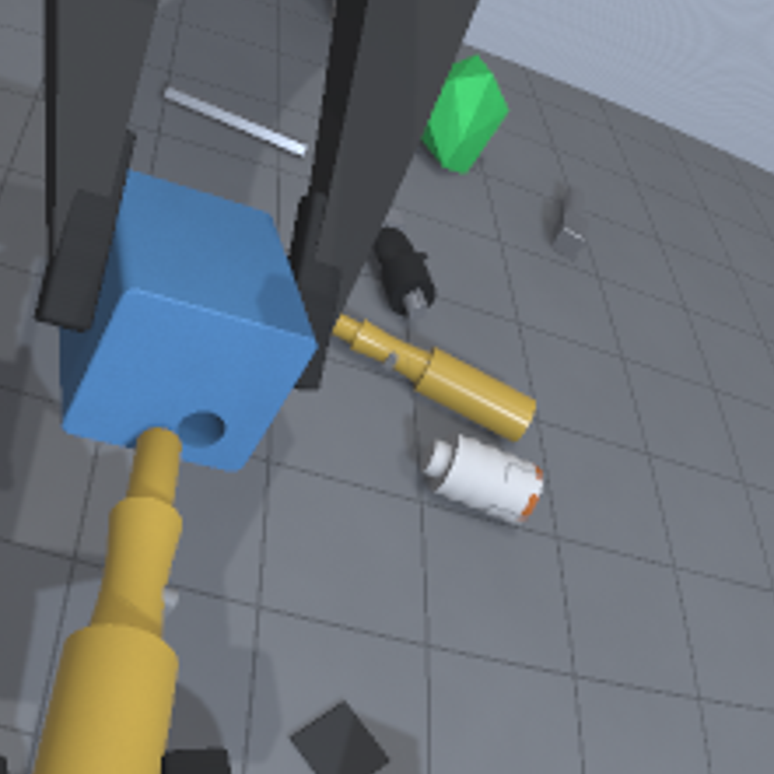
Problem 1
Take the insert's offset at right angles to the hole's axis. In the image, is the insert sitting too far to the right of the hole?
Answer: No

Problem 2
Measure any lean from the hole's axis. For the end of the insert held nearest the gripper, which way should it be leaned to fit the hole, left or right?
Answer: right

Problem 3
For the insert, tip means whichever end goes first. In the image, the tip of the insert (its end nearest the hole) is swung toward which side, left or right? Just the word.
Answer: right

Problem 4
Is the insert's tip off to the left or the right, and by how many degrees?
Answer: The right, 12°
